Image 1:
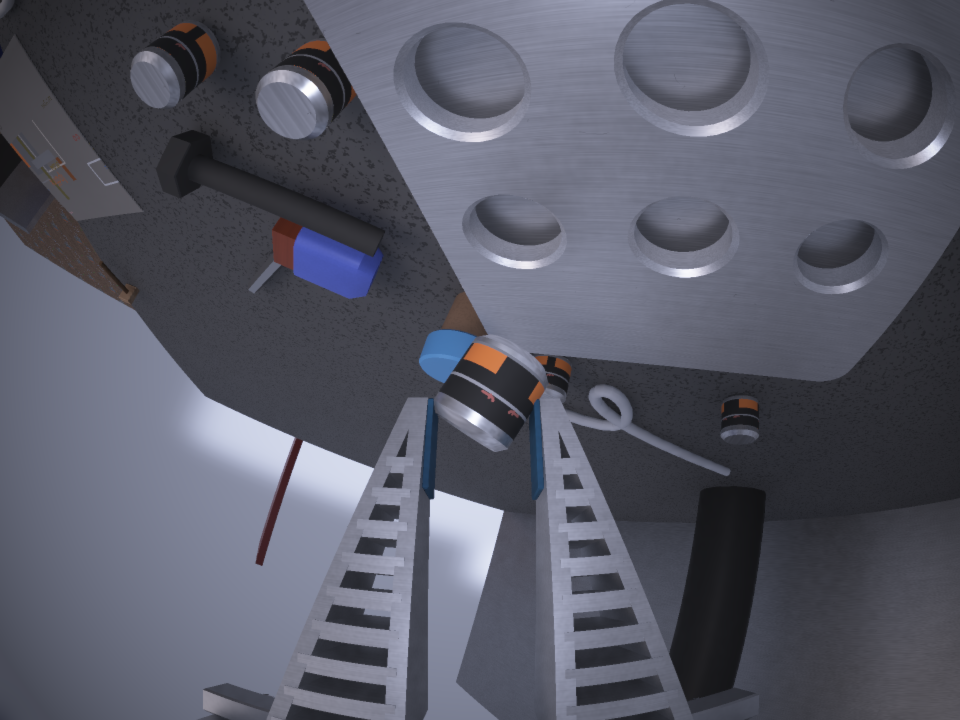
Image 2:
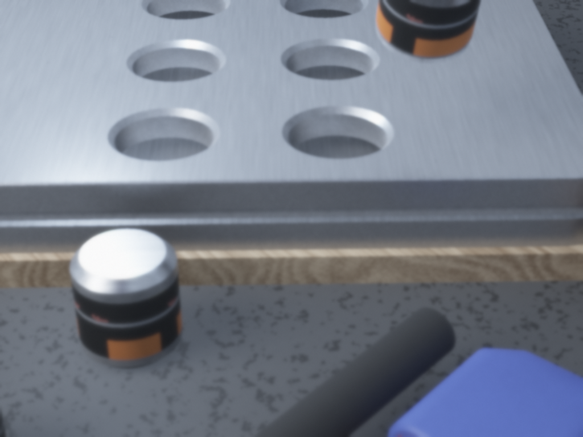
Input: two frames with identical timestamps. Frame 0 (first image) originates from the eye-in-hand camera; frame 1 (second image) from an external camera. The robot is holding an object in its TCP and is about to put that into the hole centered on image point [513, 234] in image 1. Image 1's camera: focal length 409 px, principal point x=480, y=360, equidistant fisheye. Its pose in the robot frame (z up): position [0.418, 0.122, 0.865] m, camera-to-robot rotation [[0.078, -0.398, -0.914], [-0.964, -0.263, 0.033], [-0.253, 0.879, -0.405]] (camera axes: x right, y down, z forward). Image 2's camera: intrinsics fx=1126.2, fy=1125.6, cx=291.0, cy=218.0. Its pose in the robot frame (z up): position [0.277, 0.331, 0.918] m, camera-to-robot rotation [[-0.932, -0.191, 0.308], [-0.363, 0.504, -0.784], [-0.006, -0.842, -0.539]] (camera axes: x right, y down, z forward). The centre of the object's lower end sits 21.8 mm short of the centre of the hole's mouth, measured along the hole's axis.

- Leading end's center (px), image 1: x=515, y=355
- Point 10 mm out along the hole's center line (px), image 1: x=503, y=267
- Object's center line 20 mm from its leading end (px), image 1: x=468, y=427
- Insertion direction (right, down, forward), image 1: [0.25, -0.88, 0.40]
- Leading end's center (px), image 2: x=422, y=35
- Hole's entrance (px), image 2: x=337, y=131
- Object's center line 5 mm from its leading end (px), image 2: x=425, y=17
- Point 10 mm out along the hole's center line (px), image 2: x=338, y=90
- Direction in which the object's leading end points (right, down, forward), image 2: [-0.05, 0.60, 0.80]
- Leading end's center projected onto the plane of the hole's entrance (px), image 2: x=416, y=127
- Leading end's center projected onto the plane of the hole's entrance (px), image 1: x=533, y=281
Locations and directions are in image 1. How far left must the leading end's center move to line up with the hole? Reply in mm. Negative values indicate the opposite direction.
7.6
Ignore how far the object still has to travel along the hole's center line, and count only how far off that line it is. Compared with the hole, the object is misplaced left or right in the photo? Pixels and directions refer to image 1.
Right
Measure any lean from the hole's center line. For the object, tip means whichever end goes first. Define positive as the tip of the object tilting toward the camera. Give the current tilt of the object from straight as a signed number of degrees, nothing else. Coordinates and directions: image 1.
11
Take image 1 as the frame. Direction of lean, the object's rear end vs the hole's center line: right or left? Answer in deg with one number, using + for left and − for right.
18
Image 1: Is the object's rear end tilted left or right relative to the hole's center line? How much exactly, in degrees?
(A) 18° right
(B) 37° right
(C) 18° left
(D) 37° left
C
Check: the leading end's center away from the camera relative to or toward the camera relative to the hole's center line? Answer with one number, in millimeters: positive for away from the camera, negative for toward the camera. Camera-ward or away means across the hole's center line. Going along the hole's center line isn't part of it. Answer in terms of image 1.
15.8
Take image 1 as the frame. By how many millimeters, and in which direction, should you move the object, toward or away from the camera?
15.8 mm toward the camera
